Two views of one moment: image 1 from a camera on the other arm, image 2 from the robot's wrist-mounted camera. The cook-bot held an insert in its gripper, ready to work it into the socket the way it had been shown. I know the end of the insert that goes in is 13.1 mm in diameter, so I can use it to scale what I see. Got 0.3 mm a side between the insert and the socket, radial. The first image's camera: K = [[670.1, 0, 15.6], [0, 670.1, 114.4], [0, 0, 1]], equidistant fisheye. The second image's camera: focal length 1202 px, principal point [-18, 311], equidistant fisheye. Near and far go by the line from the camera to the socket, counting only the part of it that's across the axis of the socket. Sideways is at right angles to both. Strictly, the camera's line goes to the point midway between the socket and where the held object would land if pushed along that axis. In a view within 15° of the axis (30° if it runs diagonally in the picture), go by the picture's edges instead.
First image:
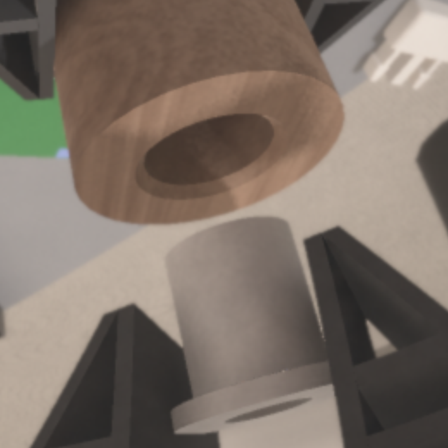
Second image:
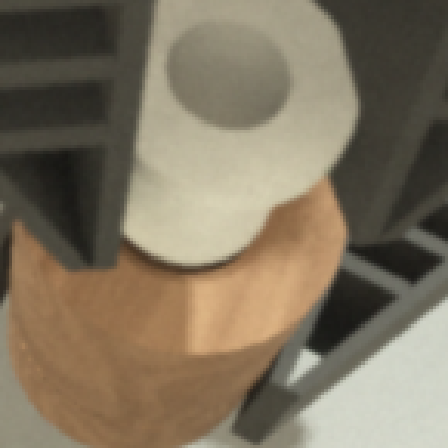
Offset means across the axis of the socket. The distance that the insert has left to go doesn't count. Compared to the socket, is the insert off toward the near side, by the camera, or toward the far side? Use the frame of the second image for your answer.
Toward the near side, 3 mm.
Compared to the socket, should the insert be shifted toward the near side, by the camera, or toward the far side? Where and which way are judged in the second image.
Toward the far side, 3 mm.
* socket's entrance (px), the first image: [212, 160]
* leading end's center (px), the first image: [227, 246]
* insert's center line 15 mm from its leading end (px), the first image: [264, 392]
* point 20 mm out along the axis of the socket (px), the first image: [265, 352]
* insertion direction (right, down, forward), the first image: [-0.11, -0.81, 0.57]
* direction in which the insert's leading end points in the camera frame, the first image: [-0.11, -0.81, 0.57]
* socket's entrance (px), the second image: [185, 193]
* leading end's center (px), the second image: [187, 185]
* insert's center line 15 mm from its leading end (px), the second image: [224, 87]
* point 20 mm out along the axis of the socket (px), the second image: [230, 70]
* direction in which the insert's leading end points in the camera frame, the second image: [-0.01, 0.34, 0.94]
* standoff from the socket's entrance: 8 mm
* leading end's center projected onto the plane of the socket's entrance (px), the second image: [172, 227]
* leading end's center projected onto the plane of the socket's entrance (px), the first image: [208, 177]
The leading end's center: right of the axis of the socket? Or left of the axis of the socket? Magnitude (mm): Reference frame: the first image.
left, 1 mm
